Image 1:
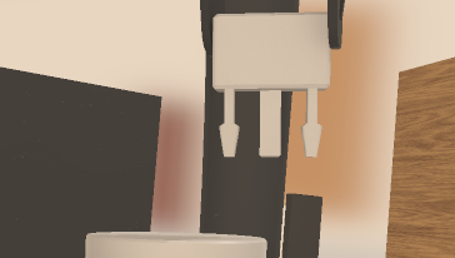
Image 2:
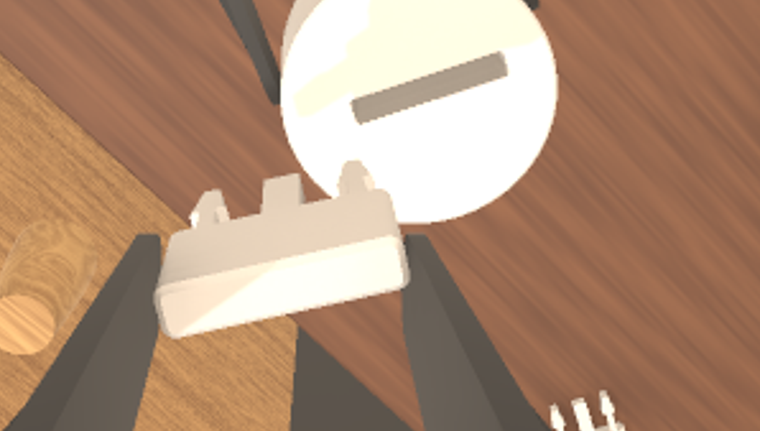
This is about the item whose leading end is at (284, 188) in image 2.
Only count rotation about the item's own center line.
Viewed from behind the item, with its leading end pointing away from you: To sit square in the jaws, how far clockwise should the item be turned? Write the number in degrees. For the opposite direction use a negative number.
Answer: 13
